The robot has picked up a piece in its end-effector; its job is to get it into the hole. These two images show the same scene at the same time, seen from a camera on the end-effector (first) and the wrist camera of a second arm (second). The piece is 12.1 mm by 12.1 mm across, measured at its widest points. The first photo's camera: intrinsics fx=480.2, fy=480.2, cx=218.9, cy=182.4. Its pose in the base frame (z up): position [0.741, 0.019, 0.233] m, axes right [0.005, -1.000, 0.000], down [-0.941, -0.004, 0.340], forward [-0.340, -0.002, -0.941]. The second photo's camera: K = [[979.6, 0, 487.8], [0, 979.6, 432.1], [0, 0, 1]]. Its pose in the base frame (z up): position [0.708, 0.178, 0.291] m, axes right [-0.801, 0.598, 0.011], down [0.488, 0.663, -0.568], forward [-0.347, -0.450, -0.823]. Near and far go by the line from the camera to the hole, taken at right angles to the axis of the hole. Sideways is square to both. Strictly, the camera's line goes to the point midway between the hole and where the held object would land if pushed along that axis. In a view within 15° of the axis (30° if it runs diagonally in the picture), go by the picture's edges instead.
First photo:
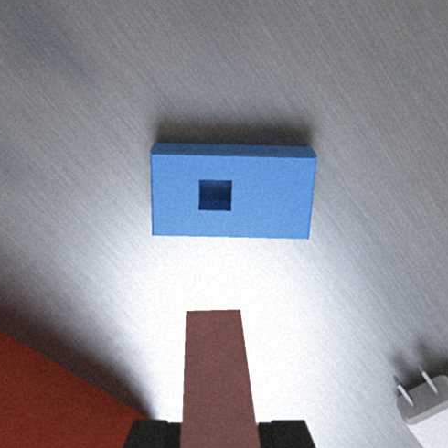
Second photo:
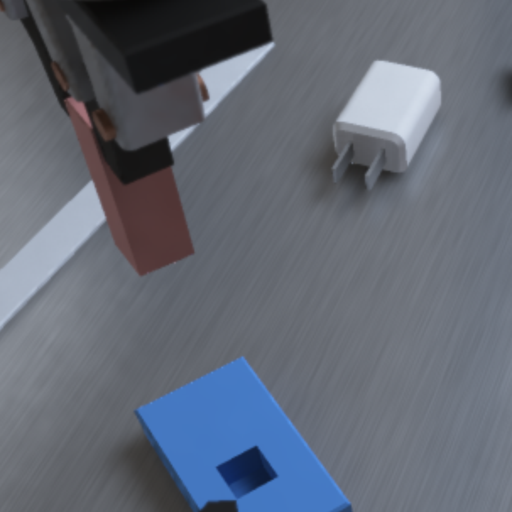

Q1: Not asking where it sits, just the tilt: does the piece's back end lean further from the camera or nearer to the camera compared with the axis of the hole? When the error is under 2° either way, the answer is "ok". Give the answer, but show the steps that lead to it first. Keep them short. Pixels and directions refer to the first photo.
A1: If it were straight, the piece would be seen about 37° from end-on
It's seen about 40° from end-on
Its back end leans 40 - 37 = 3° further from the camera, so its tip points nearer to the camera
Final answer: Further
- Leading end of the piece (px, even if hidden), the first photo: [213, 330]
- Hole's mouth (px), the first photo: [215, 195]
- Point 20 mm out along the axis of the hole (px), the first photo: [214, 216]
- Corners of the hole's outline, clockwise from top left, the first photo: [198, 179], [232, 180], [231, 211], [198, 210]
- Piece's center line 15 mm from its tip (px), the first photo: [215, 382]
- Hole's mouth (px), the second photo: [246, 471]
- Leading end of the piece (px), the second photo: [155, 250]
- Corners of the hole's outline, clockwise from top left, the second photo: [215, 467], [256, 445], [278, 476], [236, 499]
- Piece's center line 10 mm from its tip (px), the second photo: [143, 211]
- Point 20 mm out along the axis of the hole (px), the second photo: [232, 431]
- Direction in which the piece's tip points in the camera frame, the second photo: [-0.03, 0.62, 0.78]
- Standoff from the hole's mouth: 87.8 mm
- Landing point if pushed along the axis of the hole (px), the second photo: [239, 475]
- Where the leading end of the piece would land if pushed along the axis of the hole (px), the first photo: [215, 190]
